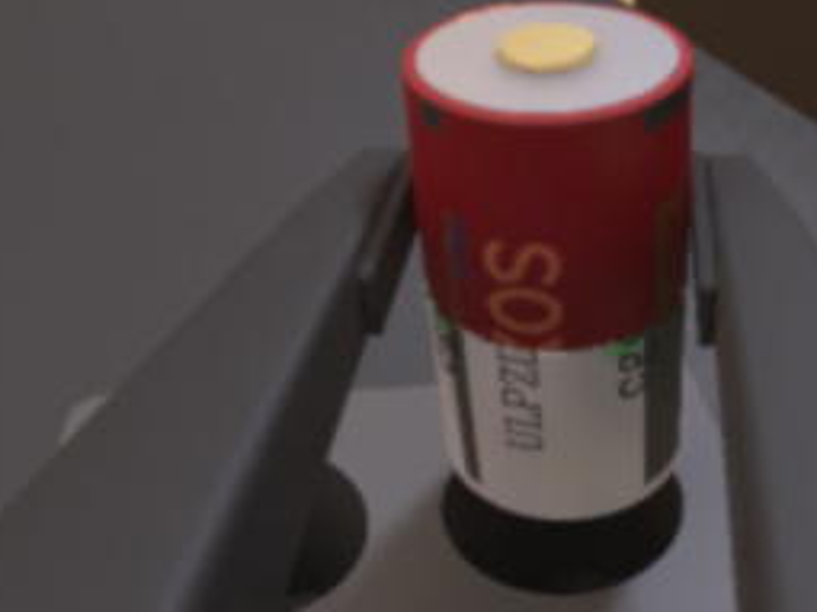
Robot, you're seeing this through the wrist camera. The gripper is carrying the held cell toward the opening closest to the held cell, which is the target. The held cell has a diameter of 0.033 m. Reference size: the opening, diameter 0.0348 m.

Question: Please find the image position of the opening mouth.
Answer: (562, 502)

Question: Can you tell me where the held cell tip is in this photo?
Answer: (565, 435)

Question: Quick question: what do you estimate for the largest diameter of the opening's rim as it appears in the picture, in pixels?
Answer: 243

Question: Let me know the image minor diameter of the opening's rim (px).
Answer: 173

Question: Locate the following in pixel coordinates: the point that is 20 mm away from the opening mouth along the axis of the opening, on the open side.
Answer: (555, 409)

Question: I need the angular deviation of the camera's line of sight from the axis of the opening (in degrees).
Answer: 40

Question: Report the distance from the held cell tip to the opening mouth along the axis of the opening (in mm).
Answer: 10.4

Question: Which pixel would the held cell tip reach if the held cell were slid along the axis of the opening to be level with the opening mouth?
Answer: (568, 481)

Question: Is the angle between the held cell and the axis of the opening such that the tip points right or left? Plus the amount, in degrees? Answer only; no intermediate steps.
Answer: 0 deg

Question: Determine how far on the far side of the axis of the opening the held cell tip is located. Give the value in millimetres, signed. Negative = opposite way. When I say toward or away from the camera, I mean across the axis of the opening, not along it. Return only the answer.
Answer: +4.3

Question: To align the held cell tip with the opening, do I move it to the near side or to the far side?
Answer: Near side

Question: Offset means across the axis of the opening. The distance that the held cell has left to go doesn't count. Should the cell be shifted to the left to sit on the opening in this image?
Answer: Yes

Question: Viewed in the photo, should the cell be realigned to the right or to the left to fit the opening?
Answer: Left

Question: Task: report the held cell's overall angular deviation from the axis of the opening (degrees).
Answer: 0
